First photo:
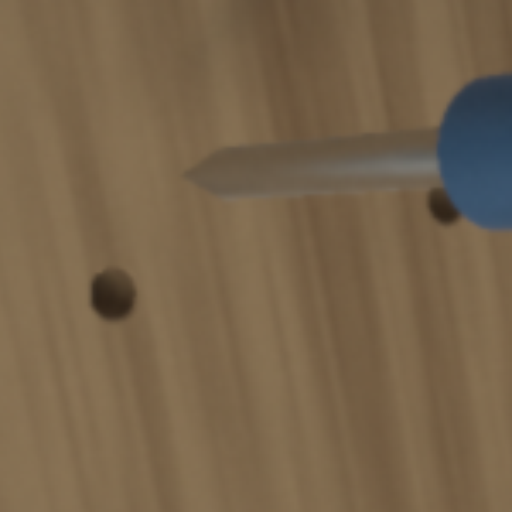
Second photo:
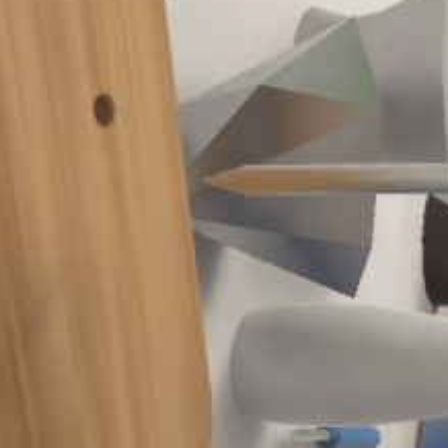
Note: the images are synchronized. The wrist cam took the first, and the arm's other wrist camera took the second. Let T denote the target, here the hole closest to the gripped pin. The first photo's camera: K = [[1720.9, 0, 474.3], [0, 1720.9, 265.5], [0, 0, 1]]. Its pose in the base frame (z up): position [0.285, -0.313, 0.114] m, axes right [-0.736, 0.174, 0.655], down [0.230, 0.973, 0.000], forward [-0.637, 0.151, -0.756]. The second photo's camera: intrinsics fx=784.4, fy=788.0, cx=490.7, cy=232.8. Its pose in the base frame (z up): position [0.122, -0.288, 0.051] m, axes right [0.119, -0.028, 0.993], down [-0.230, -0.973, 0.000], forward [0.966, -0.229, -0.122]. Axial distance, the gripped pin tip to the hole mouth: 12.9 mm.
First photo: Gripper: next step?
Move the gripped pin 9.0 mm down in the image and 0.9 mm away from the camera. Then guide it straight in.
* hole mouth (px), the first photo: x=115, y=293
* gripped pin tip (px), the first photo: x=186, y=176
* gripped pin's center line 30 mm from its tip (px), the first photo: x=442, y=157
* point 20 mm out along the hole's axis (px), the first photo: x=252, y=296
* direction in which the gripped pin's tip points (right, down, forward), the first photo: [-0.65, 0.00, 0.76]
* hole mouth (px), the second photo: x=105, y=111
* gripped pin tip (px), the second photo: x=204, y=180
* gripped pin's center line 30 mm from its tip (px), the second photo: x=434, y=178
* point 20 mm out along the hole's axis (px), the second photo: x=253, y=108
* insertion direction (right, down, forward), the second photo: [-0.99, 0.00, 0.12]
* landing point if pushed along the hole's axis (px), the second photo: x=110, y=181
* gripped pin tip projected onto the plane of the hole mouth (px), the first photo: x=101, y=182
